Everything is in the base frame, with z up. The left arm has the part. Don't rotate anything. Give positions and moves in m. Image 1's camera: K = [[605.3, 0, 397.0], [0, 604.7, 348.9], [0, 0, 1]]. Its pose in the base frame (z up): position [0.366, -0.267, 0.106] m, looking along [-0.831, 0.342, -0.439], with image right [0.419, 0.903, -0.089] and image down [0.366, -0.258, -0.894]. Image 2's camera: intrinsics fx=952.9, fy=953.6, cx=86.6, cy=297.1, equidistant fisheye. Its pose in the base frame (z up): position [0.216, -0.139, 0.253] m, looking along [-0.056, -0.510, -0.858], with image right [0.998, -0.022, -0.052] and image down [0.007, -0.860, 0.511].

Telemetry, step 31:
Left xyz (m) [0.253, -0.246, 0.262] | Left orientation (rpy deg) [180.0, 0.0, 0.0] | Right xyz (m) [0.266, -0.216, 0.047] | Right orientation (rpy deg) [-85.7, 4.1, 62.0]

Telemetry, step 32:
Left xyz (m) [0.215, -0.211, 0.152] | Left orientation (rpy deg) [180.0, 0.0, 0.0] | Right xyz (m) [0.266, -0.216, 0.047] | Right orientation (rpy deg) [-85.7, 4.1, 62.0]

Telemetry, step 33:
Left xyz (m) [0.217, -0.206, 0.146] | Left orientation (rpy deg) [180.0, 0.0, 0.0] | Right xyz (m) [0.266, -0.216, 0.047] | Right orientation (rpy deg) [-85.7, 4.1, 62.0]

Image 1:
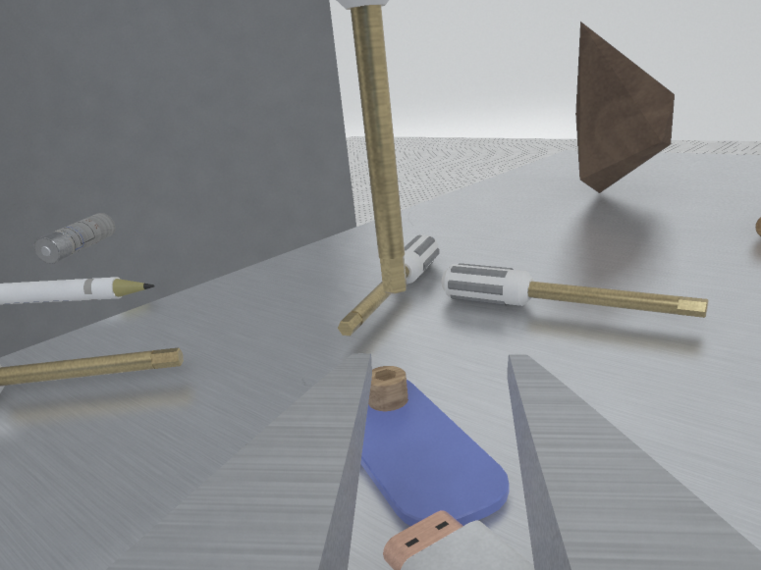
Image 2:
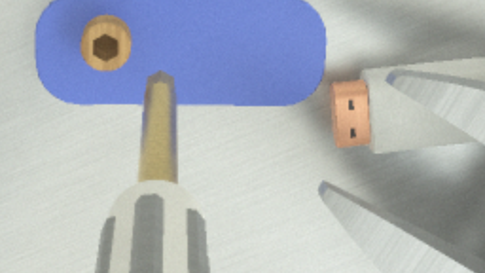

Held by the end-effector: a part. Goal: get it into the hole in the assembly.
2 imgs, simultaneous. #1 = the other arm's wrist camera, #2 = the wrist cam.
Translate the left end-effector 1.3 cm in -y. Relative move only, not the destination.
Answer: [0.000, -0.013, 0.000]

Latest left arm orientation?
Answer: [180.0, 0.0, 0.0]

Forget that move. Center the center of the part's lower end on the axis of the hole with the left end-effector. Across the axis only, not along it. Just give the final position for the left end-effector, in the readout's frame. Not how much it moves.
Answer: [0.203, -0.207, 0.146]
